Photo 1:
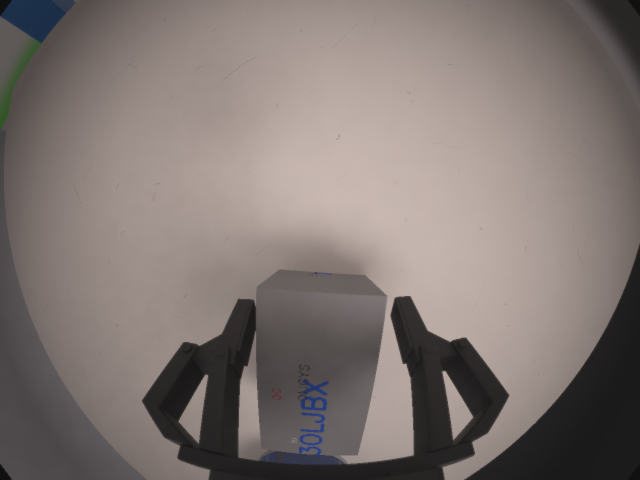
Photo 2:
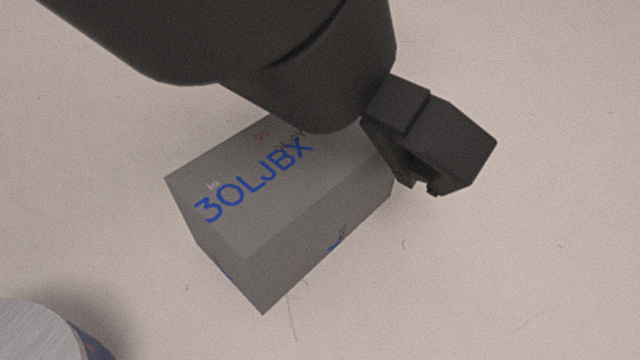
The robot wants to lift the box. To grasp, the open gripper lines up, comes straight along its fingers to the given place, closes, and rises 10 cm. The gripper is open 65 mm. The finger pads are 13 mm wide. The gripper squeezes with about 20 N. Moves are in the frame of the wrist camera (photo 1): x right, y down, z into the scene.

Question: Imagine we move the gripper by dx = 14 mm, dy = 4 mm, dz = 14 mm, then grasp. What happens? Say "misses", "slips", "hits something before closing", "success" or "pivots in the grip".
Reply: hits something before closing
